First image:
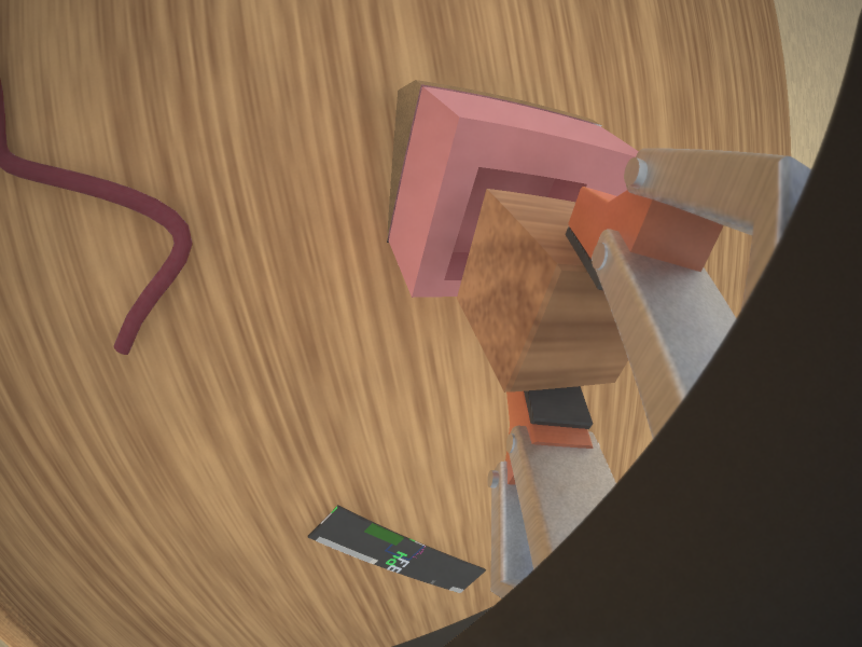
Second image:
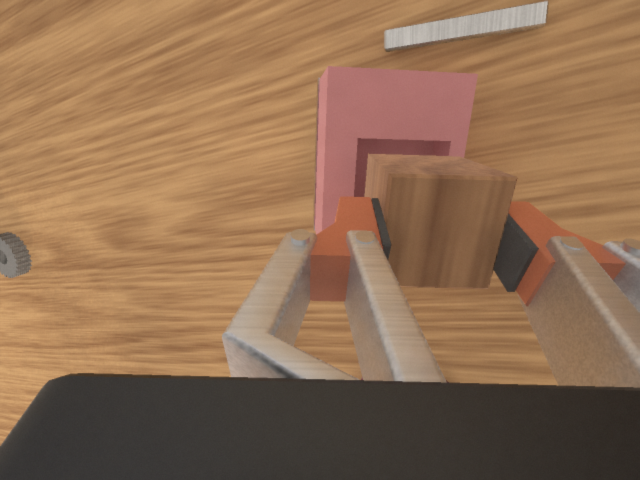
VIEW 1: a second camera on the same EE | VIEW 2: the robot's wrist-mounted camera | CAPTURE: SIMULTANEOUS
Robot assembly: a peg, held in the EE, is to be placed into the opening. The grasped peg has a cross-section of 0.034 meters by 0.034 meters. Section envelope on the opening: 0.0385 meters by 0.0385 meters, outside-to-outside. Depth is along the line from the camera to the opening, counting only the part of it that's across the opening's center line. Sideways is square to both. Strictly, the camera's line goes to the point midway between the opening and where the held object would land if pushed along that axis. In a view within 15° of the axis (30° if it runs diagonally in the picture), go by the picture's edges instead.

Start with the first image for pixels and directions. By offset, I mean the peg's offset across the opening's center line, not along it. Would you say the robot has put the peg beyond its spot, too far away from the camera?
No
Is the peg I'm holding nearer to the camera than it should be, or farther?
It's nearer than it should be.
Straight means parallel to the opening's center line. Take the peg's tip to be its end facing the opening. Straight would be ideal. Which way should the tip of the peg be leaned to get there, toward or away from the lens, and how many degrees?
Toward the lens, 6°
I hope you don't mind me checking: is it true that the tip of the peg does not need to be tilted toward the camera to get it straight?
No
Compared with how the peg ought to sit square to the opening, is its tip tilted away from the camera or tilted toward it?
Away from the camera
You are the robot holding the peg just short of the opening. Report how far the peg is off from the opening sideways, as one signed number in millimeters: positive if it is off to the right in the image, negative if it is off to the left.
-1.7 mm
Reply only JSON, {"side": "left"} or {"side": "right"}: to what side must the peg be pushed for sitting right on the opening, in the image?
{"side": "right"}
